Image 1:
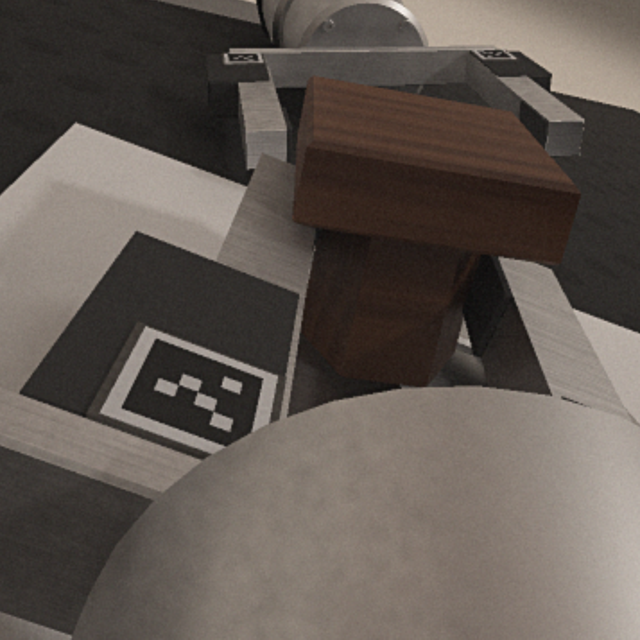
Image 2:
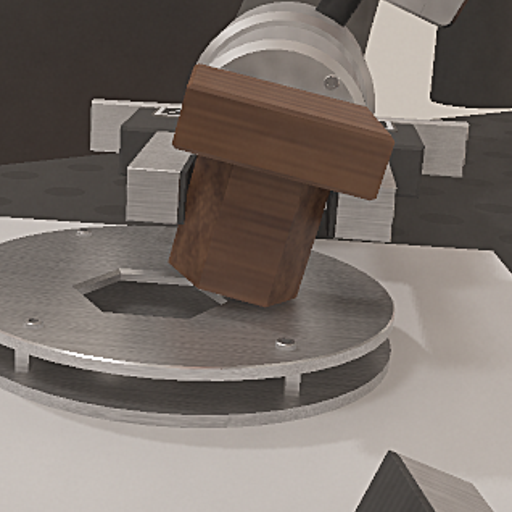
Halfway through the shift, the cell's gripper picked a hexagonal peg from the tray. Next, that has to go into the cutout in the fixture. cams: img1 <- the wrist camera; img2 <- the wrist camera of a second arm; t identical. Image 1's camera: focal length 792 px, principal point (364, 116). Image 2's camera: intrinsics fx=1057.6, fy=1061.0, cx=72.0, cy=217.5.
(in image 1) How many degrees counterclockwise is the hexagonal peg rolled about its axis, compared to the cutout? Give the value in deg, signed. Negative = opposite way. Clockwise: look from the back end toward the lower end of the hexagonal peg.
0

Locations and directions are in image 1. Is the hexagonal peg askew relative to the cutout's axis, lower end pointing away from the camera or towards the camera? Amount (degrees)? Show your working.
If it were straight, the hexagonal peg would be seen about 63° from end-on
It's seen about 59° from end-on
Its back end leans 63 - 59 = 4° towards the camera, so its lower end points away from the camera
Final answer: away, 4 deg

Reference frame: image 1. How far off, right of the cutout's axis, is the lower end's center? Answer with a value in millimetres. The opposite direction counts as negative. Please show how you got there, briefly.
Lower end at (377, 340), cutout at (452, 373)
Gap along the axis ≈ 3.5 mm
Pushed straight in, it lands at (370, 354)
Its miss has a component of 81.9 px left
Scale that way ≈ 4.88 px/mm
Offset = 81.9 / 4.88 = 16.8 mm
Final answer: -16.8

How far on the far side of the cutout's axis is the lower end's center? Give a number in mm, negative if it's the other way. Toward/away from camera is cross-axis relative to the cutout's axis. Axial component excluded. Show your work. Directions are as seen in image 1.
Image 1: lower end at (377, 340), cutout at (452, 373)
Image 2: lower end at (231, 279), cutout at (151, 292)
Let g be the gap along the axis, d the offset away from image 1's camera, and s the offset to the right in image 1
s ≈ -16.8 mm
In image 1 it looks -1.9 mm out along the axis: 0.89 g + 0.45 d + 0.02 s = -1.9
In image 2 it looks 4.1 mm out along the axis: 0.95 g - 0.29 d + 0.13 s = 4.1
Solving: g = 3.5 mm, d = -10.3 mm
Final answer: -10.3

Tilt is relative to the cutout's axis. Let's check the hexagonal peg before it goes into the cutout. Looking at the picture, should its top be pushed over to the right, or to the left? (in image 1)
Right

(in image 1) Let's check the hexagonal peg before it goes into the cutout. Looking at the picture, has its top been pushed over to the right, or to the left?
Left
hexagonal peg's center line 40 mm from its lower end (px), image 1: (420, 158)
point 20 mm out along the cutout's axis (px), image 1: (493, 295)
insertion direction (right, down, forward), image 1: [-0.39, 0.89, 0.23]
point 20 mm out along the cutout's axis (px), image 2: (155, 213)
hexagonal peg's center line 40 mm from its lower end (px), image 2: (277, 124)
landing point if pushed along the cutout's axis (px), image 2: (230, 293)
